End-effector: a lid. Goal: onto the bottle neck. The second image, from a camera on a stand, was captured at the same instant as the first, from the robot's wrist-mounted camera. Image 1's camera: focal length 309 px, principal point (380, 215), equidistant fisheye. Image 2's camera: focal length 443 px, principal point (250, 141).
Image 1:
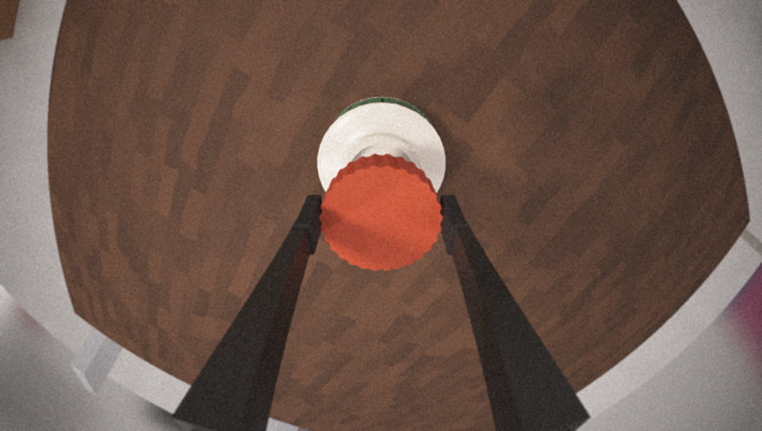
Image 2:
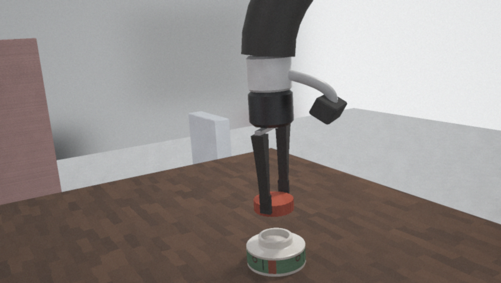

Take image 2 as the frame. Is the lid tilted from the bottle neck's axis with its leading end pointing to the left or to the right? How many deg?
0°
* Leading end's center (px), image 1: (380, 206)
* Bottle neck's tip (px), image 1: (381, 175)
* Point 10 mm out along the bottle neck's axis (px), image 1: (381, 181)
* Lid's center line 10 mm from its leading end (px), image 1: (380, 217)
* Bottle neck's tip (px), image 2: (275, 235)
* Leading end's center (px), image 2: (274, 208)
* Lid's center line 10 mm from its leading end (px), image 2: (273, 202)
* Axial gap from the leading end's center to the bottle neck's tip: 40.7 mm
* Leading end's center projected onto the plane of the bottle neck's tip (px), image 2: (275, 234)
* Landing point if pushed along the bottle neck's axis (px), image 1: (381, 175)
